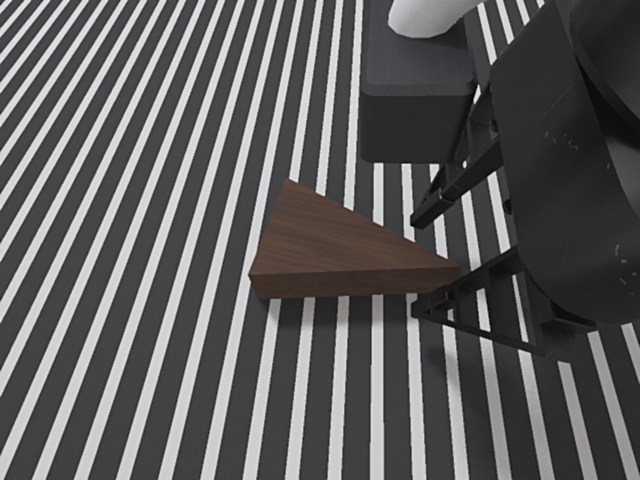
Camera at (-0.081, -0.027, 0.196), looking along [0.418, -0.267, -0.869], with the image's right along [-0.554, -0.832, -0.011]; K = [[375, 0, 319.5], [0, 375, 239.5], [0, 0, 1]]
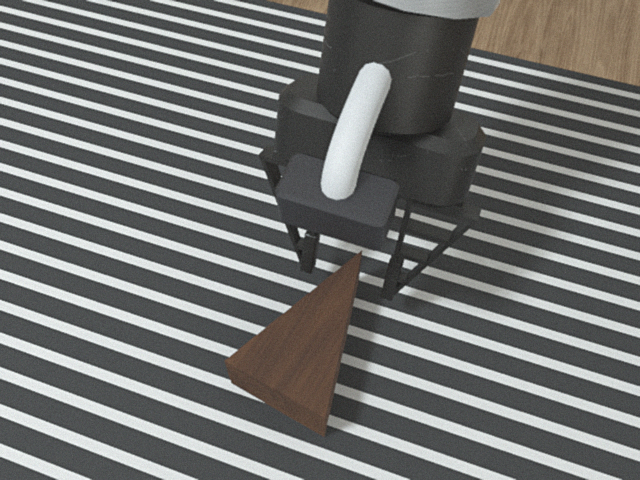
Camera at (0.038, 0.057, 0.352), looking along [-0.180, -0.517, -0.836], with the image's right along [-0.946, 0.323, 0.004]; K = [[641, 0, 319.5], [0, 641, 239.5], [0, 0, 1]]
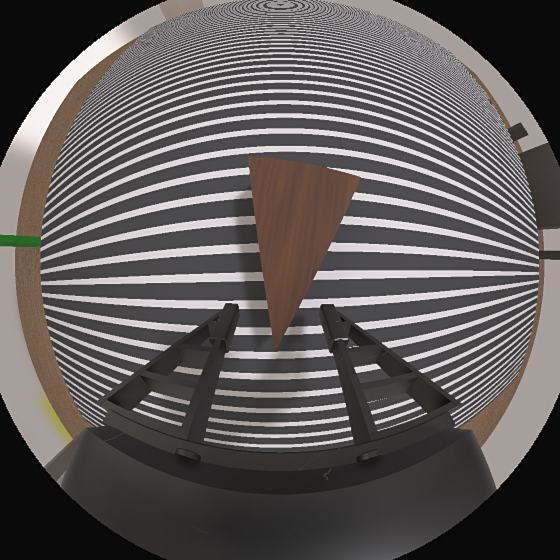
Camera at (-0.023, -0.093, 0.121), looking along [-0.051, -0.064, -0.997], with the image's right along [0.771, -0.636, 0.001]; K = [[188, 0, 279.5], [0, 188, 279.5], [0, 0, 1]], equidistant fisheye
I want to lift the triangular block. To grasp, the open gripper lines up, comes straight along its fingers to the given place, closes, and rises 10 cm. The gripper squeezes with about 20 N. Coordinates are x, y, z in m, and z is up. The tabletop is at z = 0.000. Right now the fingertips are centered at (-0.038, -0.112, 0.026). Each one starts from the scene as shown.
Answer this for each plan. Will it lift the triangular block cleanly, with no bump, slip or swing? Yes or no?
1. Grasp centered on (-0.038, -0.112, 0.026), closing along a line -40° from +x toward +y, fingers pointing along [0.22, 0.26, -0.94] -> Yes
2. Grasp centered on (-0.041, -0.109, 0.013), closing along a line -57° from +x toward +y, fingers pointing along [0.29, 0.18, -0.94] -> Yes
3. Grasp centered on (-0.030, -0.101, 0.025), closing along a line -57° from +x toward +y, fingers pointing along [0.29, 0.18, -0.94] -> Yes
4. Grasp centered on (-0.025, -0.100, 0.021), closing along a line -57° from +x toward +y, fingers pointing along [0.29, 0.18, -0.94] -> Yes
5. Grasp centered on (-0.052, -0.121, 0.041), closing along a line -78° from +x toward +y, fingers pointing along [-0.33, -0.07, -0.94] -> No
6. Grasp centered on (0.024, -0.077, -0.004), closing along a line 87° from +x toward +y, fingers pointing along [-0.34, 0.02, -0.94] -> No
